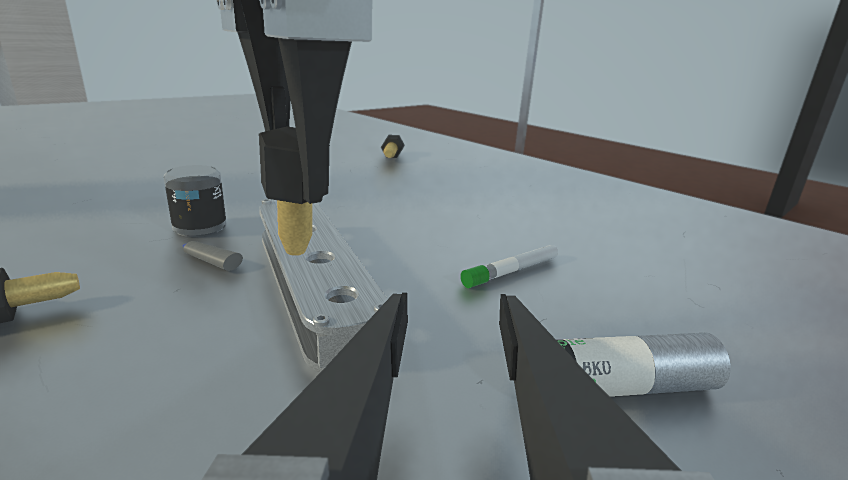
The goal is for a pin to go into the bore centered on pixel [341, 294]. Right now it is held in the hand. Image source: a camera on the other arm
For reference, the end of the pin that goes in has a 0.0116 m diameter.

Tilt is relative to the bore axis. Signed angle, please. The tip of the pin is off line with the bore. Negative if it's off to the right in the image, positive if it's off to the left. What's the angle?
3°
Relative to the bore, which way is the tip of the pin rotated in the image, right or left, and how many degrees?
Left, 3 degrees
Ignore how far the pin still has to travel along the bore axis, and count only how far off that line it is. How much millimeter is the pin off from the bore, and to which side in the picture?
16.4 mm to the left
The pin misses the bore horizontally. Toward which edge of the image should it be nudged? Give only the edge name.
right
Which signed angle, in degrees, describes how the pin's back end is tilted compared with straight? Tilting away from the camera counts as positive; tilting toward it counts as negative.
-8°
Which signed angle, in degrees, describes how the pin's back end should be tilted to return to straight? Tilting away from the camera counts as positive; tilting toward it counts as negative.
+8°
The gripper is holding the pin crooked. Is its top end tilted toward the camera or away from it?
toward
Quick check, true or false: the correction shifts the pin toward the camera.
False
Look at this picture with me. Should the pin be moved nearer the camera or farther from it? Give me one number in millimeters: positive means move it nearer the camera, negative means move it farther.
-8.4 mm
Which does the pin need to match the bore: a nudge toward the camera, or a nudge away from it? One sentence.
It needs a nudge away from the camera.
